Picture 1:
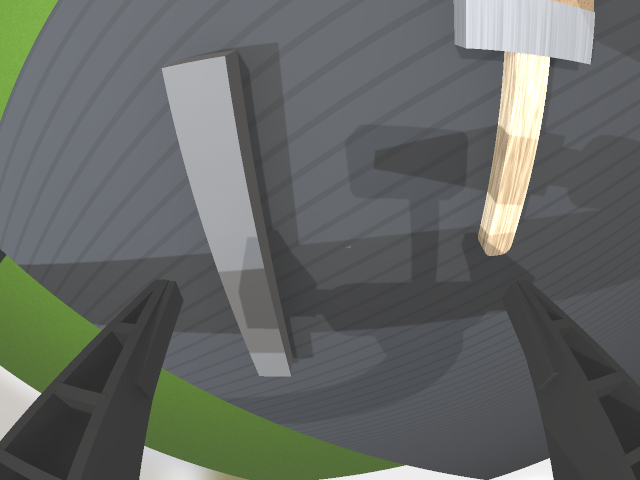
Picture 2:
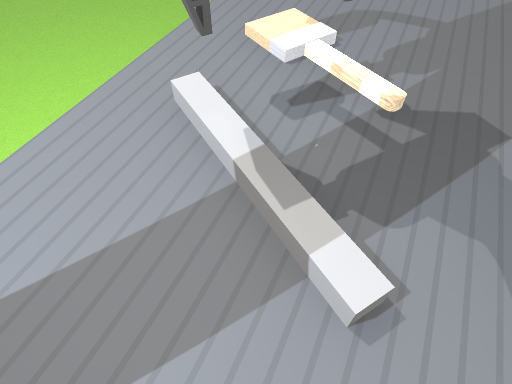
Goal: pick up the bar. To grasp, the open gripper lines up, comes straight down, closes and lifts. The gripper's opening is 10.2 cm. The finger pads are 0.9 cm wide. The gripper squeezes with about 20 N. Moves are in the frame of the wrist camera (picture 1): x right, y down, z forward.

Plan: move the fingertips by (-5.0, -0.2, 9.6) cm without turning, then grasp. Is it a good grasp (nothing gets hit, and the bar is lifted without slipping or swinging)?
Yes.

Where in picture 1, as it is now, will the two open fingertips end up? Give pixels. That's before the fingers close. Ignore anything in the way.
(169, 260) and (336, 263)

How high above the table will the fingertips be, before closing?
0.5 cm

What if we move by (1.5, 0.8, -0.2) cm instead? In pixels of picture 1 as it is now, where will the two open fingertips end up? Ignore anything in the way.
(224, 321) and (541, 313)

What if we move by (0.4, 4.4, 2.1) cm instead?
(219, 393) and (475, 387)

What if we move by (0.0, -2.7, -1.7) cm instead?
(153, 194) and (537, 201)
